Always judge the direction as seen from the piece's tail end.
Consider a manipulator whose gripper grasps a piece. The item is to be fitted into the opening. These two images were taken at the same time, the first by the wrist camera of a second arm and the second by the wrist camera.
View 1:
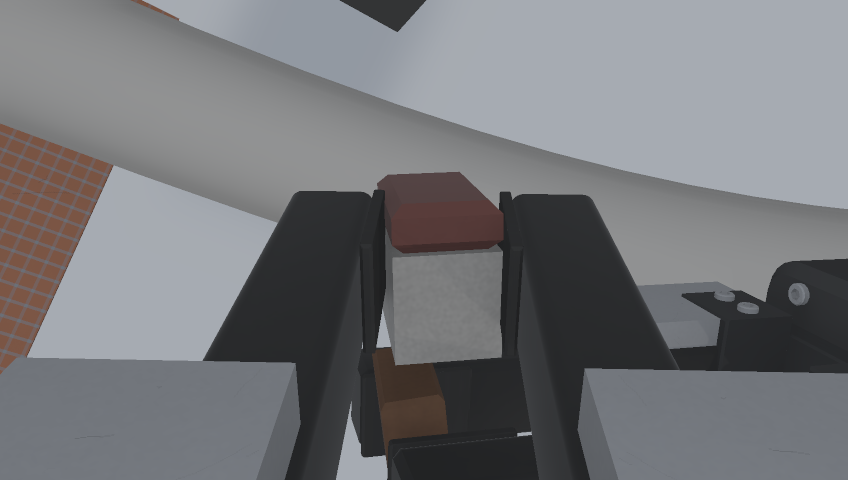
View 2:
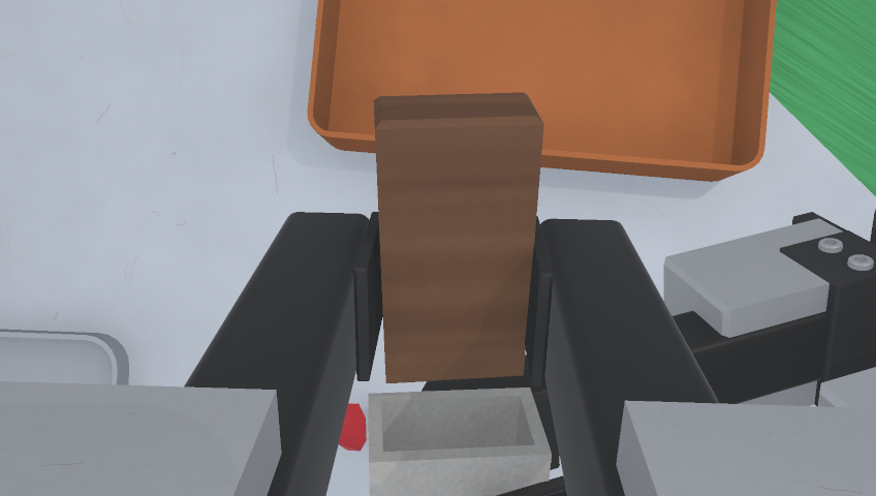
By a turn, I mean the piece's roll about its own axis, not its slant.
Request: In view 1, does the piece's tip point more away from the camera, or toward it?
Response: Toward

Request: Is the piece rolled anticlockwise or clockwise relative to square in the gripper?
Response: Anticlockwise

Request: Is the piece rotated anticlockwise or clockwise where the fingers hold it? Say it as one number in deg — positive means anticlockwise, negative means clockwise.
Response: 7

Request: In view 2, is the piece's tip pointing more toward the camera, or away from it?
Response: Away
